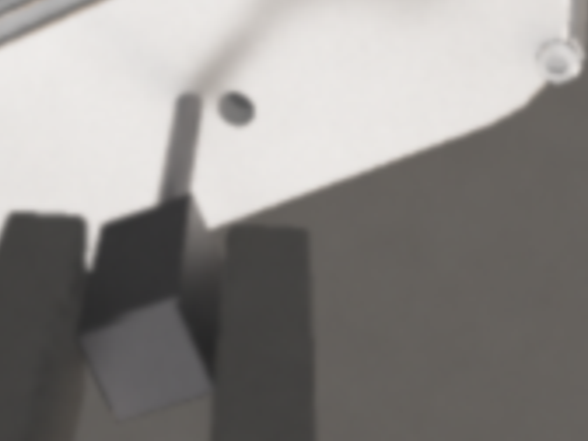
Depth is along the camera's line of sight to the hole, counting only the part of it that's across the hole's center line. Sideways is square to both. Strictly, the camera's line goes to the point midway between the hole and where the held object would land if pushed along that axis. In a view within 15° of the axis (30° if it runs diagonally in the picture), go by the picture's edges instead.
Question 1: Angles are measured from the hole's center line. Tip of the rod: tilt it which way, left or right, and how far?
8° to the right

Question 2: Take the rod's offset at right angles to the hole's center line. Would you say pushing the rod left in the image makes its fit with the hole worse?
Yes

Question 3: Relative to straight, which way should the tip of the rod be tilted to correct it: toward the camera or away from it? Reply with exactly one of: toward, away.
toward

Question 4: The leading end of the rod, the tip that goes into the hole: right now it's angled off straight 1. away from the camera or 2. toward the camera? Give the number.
1
